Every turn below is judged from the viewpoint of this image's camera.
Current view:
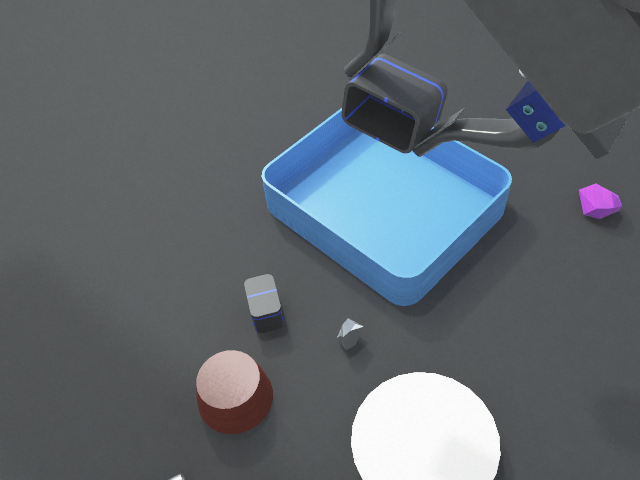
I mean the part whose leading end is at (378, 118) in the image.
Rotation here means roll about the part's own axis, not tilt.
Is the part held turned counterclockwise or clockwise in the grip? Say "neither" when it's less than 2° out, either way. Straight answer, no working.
counterclockwise
